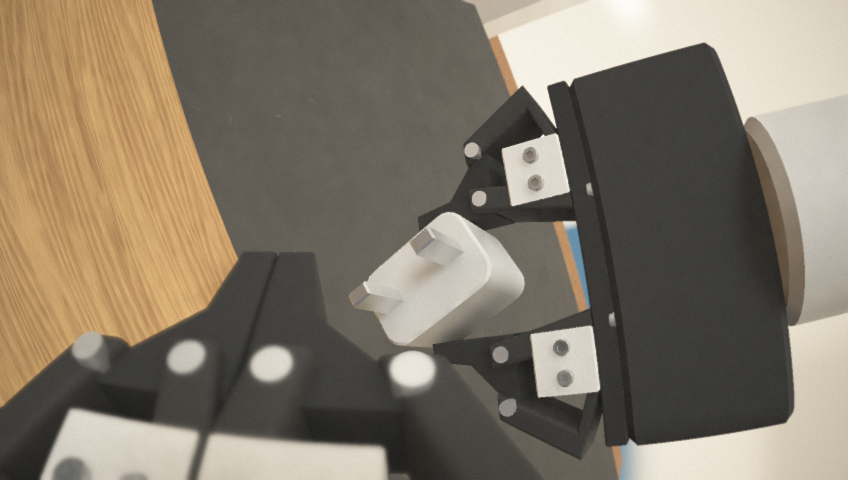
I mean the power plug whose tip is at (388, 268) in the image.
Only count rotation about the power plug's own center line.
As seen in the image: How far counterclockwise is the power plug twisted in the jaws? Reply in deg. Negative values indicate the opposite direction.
28
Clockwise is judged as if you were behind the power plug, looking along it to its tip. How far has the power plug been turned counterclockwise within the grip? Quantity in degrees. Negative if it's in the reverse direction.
-28
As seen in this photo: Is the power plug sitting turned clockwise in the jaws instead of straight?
No
